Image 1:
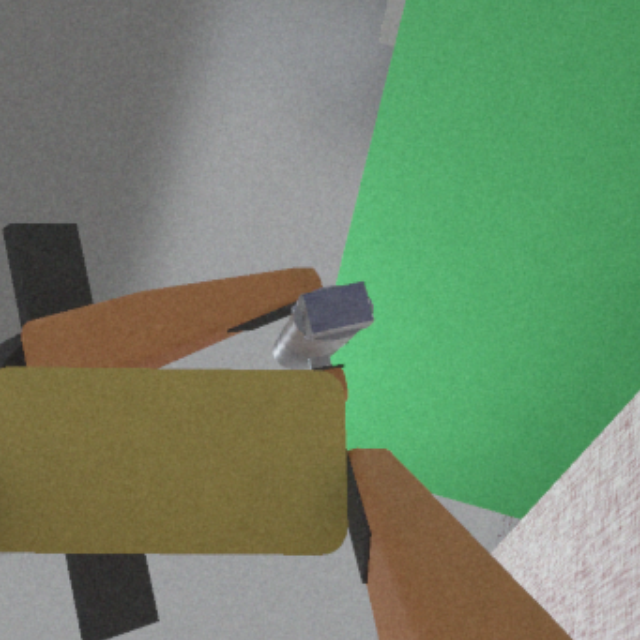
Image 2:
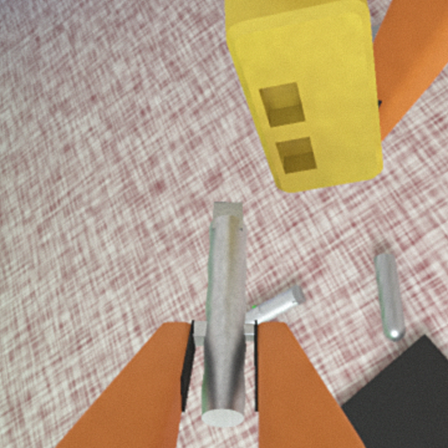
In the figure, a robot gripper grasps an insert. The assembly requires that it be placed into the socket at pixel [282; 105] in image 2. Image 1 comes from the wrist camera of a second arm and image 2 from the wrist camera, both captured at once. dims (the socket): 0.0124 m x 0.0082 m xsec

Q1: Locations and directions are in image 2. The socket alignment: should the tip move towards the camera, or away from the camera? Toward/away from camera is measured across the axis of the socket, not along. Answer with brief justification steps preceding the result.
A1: Tip at [228, 214], socket at [282, 105]
Gap along the axis ≈ 0.9 mm
Pushed straight in, it lands at [228, 211]
Its miss has a component of 101.5 px away from the camera
Scale that way ≈ 2.57 px/mm
Offset = 101.5 / 2.57 = 39.5 mm
Answer: Towards
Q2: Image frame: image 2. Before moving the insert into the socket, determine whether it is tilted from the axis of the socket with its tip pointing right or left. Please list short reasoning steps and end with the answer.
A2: Tip at [228, 214]
50 mm back along its center line: [223, 395]
If it were straight, that would be at [234, 395]
The difference has a component of 10.6 px left
At about 4.41 px/mm, that's 10.6 / 4.41 = 2.4 mm
Its back end leans asin(2.4 / 50) = 3° that way, so its tip points right
Answer: Right
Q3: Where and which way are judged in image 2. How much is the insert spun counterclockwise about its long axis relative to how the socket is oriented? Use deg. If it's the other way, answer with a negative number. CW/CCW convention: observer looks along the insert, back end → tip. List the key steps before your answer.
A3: Across its tip, its midline runs from [215, 214] to [242, 214]
Matched to the socket, that would run from [215, 215] to [241, 212]
So it's rolled about 13° clockwise
Answer: -13
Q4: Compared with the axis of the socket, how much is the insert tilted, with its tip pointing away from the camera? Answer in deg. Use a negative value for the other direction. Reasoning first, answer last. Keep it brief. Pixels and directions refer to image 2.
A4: Tip at [228, 214]
50 mm back along its center line: [223, 395]
If it were straight, that would be at [234, 395]
The difference has a component of 0.4 px towards the camera
At about 1.43 px/mm, that's 0.4 / 1.43 = 0.3 mm
Its back end leans asin(0.3 / 50) = 0° that way
Answer: 0
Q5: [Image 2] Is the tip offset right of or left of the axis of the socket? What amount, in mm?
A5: Left, 14.6 mm
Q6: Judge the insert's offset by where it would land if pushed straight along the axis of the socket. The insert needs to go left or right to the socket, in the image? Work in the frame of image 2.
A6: Right
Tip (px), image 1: [338, 307]
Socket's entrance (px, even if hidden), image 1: [133, 427]
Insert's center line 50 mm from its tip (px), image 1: [305, 346]
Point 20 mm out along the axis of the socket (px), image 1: [141, 438]
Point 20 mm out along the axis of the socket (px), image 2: [289, 178]
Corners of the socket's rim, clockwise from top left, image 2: [258, 89], [296, 81], [305, 121], [270, 127]
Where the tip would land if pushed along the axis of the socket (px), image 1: [338, 306]
